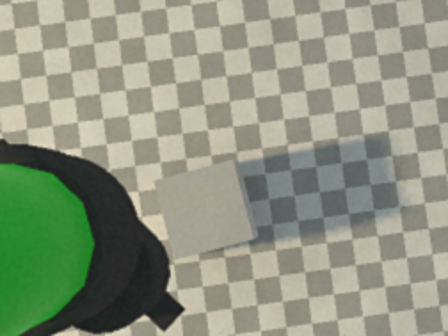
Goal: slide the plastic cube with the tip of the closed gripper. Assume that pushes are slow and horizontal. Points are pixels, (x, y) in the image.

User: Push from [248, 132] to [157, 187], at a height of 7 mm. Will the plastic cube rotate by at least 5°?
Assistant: Yes
